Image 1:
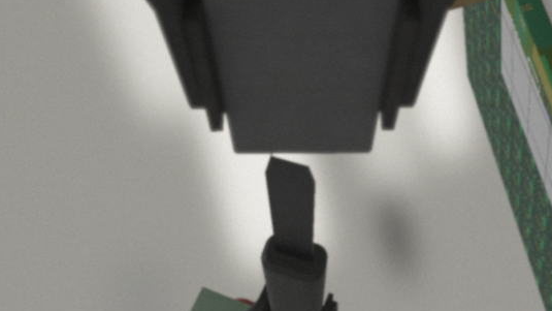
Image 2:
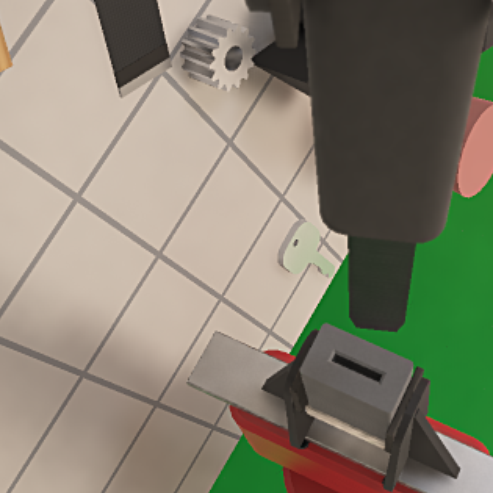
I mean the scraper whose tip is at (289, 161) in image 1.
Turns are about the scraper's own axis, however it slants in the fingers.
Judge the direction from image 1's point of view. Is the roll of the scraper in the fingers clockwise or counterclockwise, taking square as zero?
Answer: counterclockwise
